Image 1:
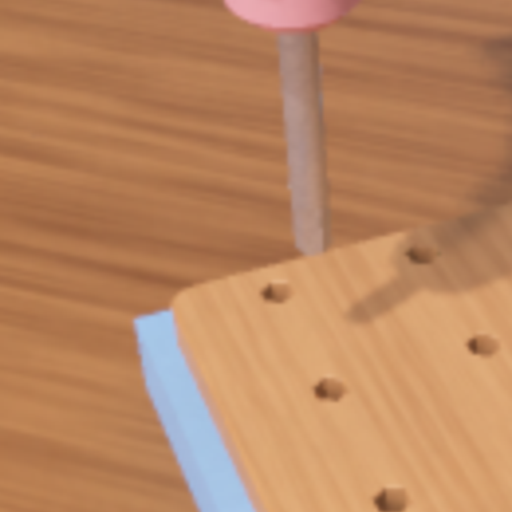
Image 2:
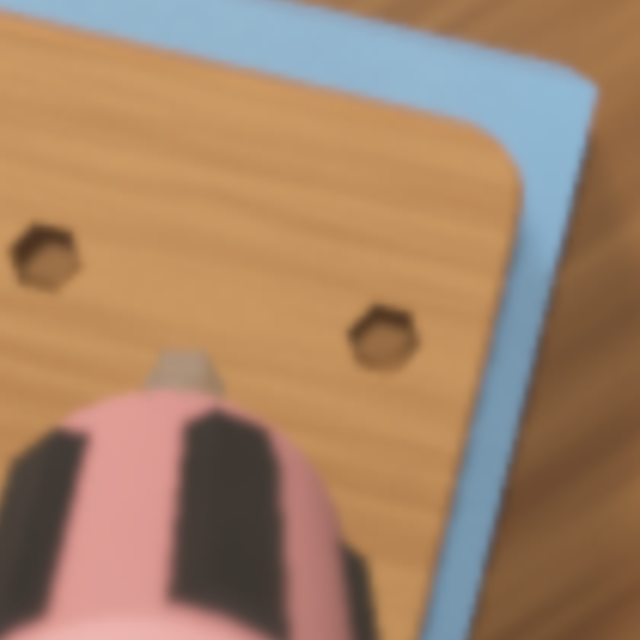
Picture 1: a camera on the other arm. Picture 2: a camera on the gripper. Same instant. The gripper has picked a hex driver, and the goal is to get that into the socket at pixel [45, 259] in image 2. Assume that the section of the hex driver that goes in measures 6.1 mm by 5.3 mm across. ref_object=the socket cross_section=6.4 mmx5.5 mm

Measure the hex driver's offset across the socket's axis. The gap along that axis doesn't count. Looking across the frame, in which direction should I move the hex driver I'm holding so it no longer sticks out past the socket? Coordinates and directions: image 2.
To the left.

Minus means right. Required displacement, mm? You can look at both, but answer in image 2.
11.2 mm

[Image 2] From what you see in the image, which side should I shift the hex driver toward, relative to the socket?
The left

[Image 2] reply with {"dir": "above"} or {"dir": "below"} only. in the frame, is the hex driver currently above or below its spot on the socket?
{"dir": "below"}

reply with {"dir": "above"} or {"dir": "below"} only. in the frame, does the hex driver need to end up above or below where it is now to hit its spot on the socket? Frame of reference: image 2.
{"dir": "above"}

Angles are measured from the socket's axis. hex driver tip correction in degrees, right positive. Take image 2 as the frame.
-2

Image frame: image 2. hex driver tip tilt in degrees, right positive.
2

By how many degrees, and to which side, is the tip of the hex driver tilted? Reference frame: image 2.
2° to the right

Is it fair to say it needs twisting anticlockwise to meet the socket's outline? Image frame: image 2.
No

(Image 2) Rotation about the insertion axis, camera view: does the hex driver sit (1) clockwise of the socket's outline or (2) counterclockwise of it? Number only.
2

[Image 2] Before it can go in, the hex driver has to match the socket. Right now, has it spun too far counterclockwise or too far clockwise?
counterclockwise
